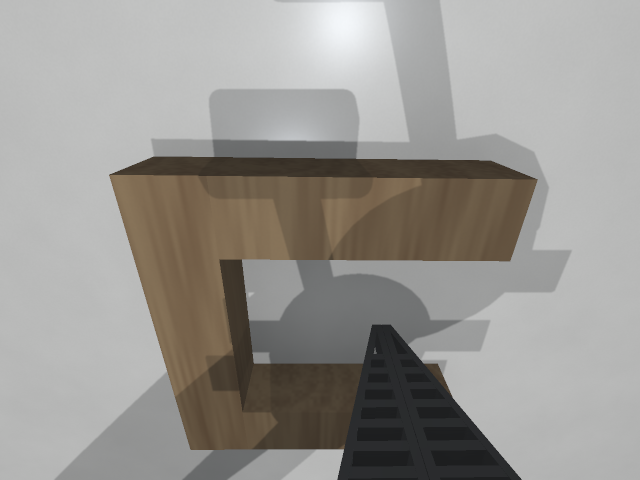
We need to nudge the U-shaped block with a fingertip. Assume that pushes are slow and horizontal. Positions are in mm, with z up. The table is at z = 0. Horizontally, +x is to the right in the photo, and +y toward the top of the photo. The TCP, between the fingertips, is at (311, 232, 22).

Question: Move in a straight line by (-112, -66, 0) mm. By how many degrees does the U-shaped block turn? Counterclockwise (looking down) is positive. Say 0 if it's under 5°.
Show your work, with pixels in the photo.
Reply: The push goes from (380, 331) to (156, 429).
In the photo, it goes mostly left.
The center of mass is at (294, 323). Projected to the push's height, it's at (293, 335).
The push's line passes below the center of mass.
Pushing left, below the center of mass, turns it clockwise.
Answer: -14

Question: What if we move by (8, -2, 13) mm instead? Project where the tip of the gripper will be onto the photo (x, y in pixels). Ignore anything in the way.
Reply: (406, 358)

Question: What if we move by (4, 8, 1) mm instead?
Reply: (393, 318)

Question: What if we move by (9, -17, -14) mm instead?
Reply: (389, 337)

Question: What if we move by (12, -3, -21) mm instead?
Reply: (396, 307)

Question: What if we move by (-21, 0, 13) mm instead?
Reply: (333, 355)
